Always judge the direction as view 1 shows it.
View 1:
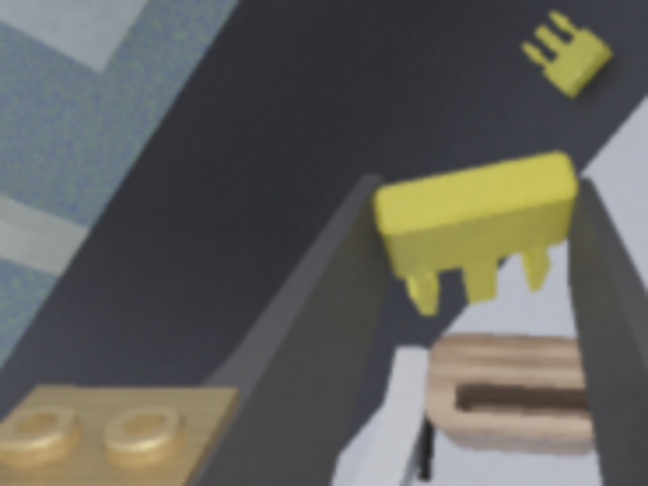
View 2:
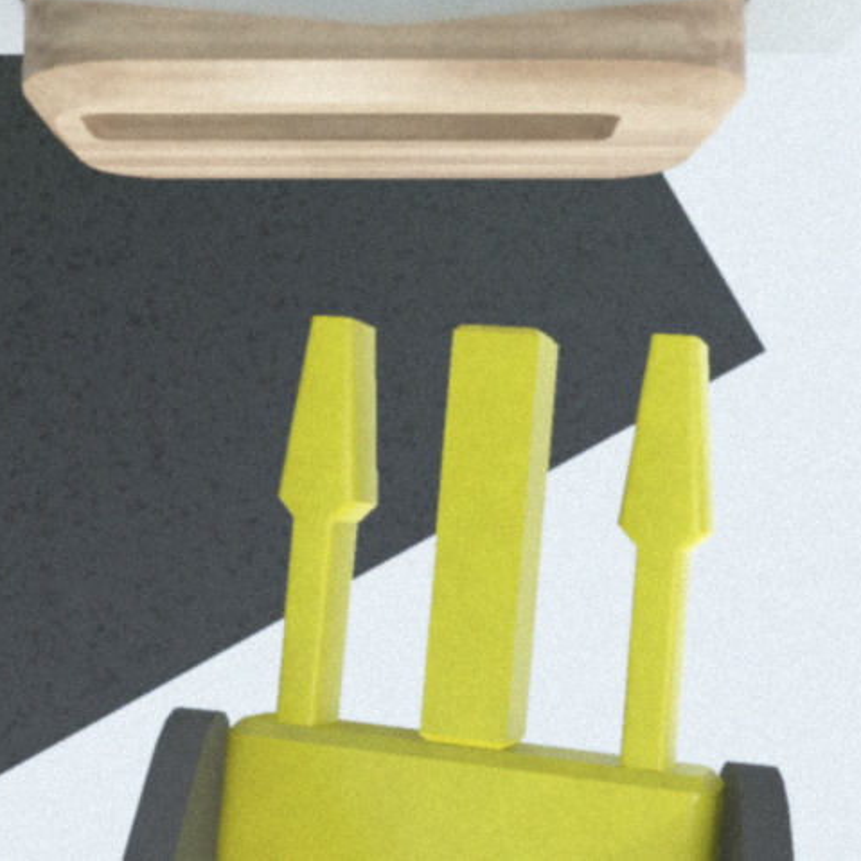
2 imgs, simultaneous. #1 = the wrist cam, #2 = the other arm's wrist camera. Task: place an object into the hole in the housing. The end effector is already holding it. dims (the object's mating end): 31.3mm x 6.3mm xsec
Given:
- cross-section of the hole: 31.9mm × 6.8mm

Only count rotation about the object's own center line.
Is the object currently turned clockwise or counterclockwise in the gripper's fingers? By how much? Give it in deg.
Counterclockwise, 13°
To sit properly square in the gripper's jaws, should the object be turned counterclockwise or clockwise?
Clockwise
